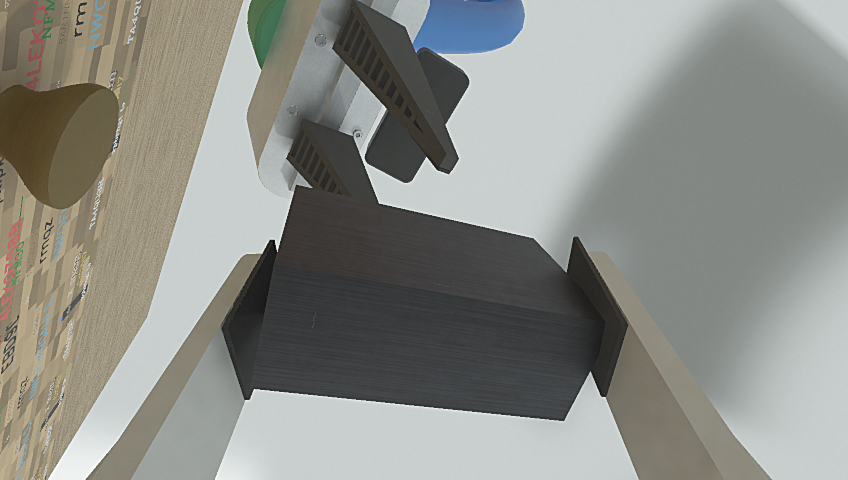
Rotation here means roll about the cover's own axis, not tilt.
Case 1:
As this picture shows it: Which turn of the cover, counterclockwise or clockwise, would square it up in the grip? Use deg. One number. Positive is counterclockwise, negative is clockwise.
17
